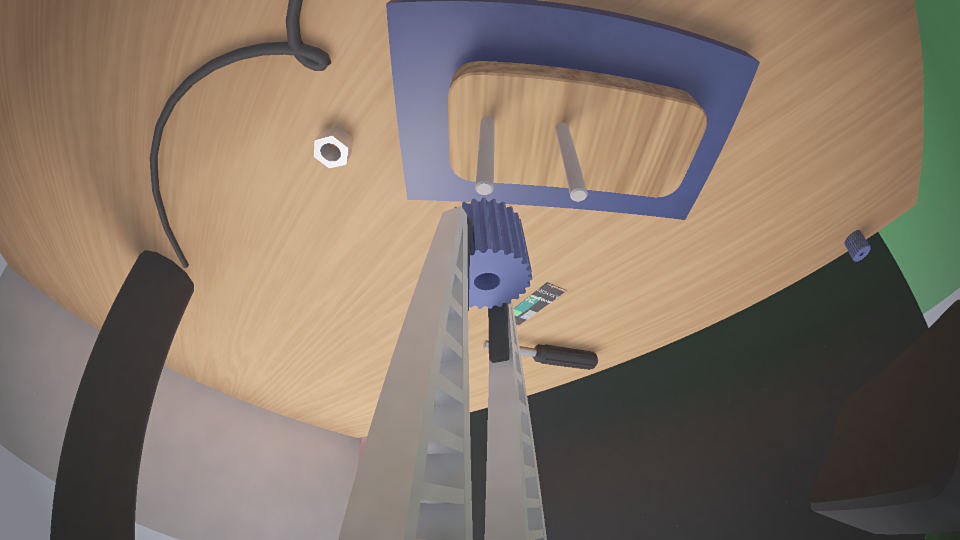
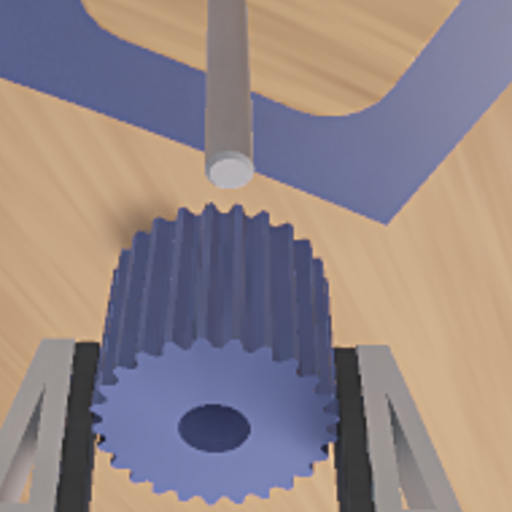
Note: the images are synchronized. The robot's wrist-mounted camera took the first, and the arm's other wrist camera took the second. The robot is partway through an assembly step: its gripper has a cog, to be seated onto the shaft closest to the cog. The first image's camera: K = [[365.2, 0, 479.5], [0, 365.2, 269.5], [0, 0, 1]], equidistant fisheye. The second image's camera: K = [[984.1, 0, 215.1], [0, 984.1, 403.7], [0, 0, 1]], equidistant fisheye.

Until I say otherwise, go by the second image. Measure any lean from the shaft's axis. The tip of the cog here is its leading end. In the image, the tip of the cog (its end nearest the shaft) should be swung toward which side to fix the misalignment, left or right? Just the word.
left

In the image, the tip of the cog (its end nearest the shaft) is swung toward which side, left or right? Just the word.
right

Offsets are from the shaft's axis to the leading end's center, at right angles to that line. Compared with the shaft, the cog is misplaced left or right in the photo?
Left

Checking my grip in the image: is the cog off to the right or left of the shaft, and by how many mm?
Left, 1.1 mm

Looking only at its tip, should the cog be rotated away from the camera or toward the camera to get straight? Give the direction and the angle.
Toward the camera, 7°

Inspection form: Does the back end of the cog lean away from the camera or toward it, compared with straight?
The back end leans 7° toward the camera.

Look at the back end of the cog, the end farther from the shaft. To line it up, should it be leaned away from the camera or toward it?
Away
